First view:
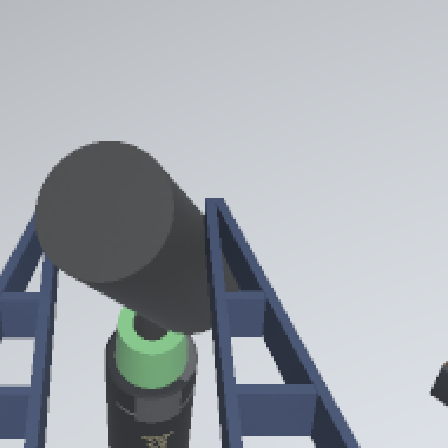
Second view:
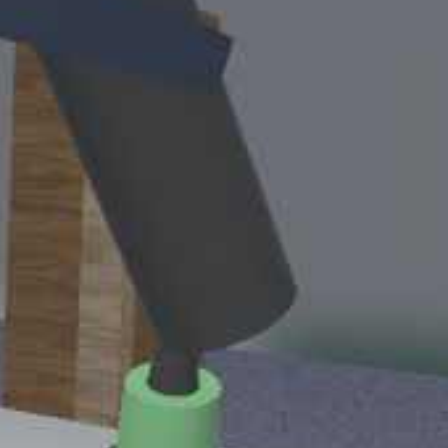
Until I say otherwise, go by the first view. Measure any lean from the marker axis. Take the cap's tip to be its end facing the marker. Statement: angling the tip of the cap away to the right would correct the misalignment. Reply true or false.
false
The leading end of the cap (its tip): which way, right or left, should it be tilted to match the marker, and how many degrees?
Left, 14°
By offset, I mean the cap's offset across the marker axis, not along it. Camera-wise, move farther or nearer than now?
Nearer
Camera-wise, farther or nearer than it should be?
Farther
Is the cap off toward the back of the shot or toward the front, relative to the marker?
Toward the back
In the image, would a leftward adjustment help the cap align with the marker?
Yes
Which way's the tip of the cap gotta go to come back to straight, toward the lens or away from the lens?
Toward
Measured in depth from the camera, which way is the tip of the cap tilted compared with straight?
Away from the camera
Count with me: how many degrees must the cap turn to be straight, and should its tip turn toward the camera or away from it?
21 degrees, toward the camera.
